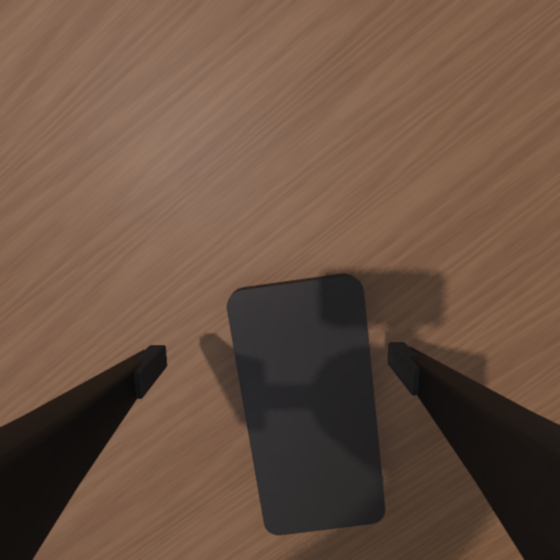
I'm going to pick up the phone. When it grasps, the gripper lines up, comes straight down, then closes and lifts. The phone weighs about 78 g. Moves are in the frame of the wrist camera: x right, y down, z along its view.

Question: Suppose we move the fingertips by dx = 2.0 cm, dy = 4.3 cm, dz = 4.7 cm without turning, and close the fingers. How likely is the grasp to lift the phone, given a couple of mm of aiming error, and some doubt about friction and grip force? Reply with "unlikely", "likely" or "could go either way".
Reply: could go either way
